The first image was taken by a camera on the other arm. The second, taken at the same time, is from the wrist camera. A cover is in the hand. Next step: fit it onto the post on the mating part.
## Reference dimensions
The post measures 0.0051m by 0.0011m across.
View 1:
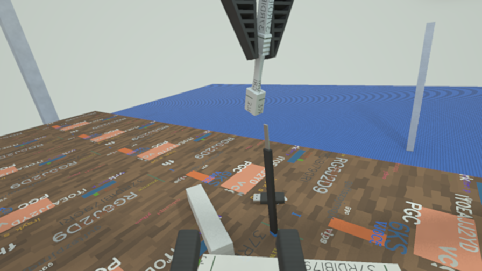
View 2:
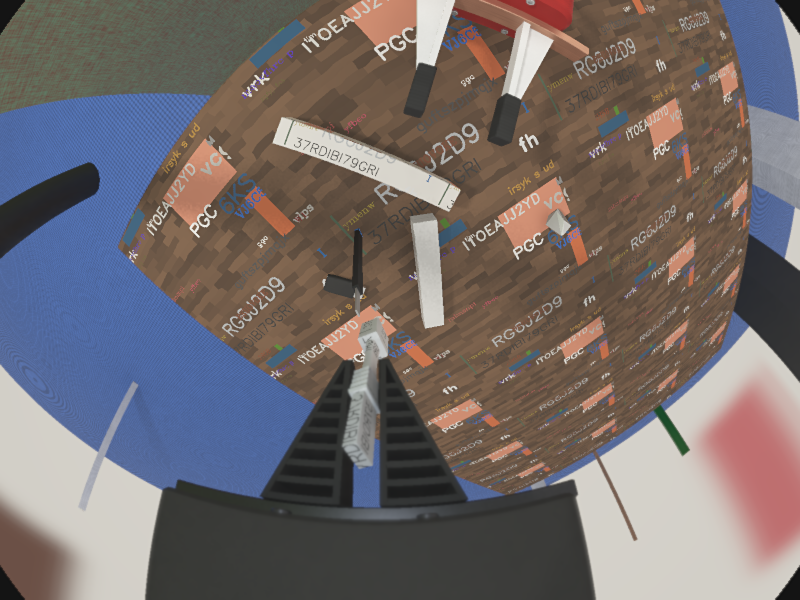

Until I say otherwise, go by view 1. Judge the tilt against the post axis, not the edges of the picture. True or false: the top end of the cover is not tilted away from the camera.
True

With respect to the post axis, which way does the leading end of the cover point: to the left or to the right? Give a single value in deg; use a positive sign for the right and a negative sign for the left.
-11

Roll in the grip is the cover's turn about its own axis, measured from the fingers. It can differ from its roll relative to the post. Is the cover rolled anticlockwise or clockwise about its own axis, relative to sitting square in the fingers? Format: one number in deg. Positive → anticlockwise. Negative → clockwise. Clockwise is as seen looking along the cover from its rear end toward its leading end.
20

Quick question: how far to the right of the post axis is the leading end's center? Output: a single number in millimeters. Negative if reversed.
-9.5

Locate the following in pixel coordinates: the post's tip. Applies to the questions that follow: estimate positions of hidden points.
(265, 124)

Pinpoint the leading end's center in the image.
(253, 110)

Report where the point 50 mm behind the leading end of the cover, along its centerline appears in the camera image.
(260, 52)

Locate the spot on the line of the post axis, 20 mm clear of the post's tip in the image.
(264, 102)

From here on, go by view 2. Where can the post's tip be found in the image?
(357, 313)

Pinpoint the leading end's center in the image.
(375, 331)

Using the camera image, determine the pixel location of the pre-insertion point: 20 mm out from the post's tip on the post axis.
(357, 336)

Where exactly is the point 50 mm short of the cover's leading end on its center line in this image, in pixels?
(367, 381)

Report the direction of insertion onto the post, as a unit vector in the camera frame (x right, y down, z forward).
[-0.12, -0.56, 0.82]

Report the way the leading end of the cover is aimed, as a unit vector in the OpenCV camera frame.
[-0.02, -0.28, 0.96]

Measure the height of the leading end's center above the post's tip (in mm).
13.7 mm

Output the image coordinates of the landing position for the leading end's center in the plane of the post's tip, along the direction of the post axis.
(373, 315)

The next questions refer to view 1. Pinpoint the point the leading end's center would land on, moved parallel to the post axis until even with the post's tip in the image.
(255, 125)

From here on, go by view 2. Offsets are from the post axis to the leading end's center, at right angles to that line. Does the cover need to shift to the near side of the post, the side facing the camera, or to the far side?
near

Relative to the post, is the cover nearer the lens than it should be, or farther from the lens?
Farther
